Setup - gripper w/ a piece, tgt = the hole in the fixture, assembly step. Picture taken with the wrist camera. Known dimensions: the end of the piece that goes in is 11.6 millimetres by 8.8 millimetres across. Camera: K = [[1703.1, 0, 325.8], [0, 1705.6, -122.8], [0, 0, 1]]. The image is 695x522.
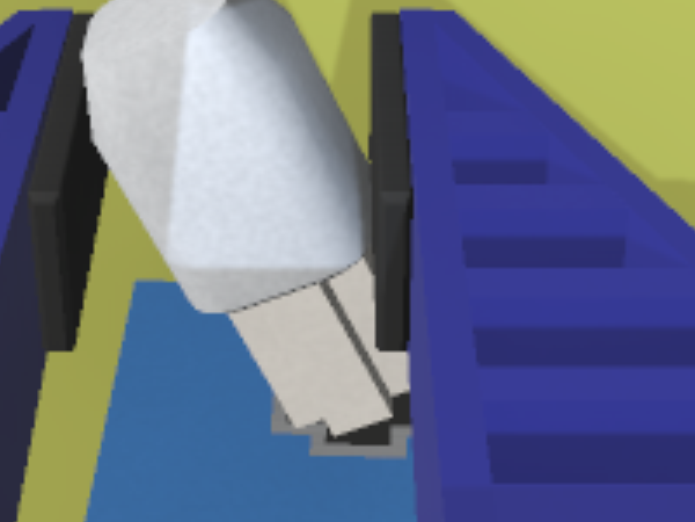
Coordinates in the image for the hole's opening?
[359, 394]
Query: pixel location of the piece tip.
[363, 378]
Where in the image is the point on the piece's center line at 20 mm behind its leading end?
[259, 193]
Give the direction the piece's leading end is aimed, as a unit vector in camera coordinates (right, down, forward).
[0.40, 0.82, 0.40]
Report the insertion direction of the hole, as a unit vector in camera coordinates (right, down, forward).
[0.00, 0.89, 0.45]
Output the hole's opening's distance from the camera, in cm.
14.8 cm
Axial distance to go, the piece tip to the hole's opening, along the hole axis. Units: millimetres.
4.0 mm
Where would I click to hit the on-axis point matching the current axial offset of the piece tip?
[360, 358]
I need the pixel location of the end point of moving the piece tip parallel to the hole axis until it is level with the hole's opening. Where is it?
[362, 415]
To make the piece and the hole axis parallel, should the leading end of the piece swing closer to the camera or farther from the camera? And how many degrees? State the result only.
0 degrees
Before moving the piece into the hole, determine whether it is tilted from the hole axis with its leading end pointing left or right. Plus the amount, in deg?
24 degrees right
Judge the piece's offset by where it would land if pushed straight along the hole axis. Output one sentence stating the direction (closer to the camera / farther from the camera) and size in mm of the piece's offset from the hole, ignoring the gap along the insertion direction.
The piece is 2.4 mm closer to the camera.
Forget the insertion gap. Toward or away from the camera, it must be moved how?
Away from the camera
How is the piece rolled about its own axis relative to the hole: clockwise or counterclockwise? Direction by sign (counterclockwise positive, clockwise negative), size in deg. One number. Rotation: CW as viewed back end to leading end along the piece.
2
